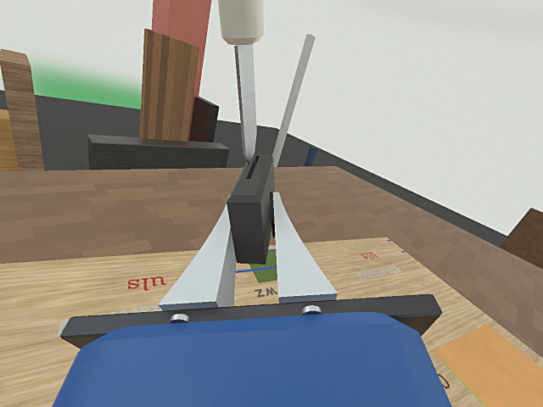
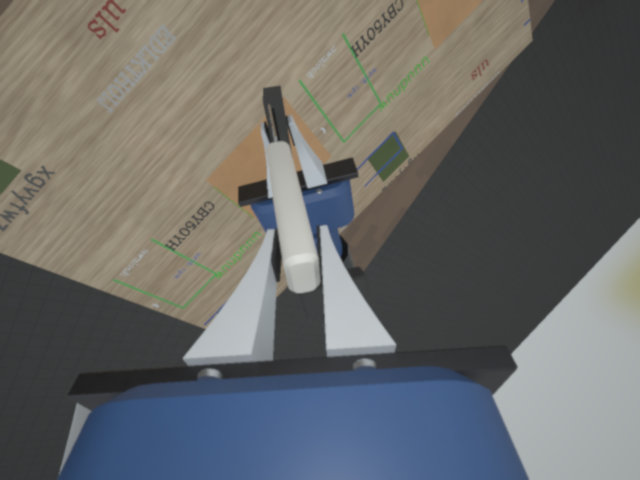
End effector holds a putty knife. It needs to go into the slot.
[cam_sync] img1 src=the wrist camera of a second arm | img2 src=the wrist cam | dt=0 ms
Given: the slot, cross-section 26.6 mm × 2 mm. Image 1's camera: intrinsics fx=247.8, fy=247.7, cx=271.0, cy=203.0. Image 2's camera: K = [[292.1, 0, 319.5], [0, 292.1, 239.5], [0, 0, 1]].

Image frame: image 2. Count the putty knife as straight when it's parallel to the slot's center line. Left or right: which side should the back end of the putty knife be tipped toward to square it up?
Left

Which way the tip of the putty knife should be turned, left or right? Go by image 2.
It should be turned to the right.

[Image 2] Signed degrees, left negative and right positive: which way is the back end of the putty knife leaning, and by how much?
+4°

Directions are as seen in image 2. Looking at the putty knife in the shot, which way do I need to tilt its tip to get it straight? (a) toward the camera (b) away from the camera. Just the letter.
b

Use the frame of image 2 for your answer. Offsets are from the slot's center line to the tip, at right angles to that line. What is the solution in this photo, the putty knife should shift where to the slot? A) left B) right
B

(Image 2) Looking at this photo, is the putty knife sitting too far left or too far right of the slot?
It's sitting too far left.

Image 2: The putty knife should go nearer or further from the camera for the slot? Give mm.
Further, 7 mm.

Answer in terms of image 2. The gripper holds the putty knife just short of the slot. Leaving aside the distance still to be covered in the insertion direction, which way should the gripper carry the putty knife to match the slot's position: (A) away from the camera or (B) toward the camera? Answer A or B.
A

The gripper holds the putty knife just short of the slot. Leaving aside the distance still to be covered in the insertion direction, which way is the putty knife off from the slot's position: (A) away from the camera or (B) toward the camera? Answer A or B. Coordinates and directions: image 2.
B
